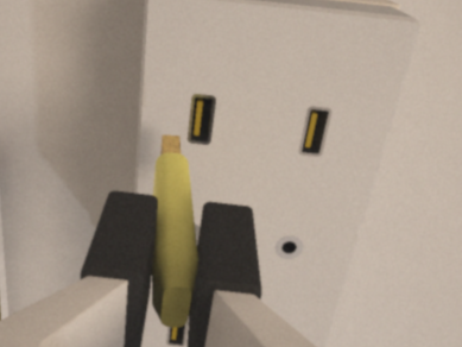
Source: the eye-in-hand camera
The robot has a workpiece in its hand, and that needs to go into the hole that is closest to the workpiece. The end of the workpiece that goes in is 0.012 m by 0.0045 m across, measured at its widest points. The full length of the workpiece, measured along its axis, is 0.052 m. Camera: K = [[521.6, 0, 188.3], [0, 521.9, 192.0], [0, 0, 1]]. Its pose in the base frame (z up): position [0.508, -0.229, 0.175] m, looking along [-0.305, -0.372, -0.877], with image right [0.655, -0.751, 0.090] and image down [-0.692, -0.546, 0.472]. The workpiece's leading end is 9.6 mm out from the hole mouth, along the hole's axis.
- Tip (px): [168, 155]
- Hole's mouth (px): [201, 119]
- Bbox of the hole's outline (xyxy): [190, 96, 213, 142]
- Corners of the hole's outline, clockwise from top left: [194, 96], [213, 98], [208, 142], [190, 140]
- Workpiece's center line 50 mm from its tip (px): [175, 298]
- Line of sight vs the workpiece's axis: 31 deg
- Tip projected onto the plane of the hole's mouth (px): [171, 141]
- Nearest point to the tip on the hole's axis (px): [200, 132]
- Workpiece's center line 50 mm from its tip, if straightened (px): [147, 271]

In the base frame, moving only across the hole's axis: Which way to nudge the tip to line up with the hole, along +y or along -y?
-y

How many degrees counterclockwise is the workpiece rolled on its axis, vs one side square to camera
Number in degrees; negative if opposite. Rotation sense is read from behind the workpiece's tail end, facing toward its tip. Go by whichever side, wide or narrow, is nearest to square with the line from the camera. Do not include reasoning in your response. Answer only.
-7

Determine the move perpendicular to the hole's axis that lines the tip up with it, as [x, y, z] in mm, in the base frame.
[10.0, -2.0, 1.0]

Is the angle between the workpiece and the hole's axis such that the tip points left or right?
Left

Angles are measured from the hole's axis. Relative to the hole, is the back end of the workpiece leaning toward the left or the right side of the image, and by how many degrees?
Toward the right side, 6 degrees

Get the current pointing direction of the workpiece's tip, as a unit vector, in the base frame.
[0.11, 0.05, -0.99]

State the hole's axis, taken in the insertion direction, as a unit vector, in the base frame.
[0.08, -0.11, -0.99]

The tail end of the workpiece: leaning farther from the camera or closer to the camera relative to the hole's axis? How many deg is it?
Farther, 6 deg

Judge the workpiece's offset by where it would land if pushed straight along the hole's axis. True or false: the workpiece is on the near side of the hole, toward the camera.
False
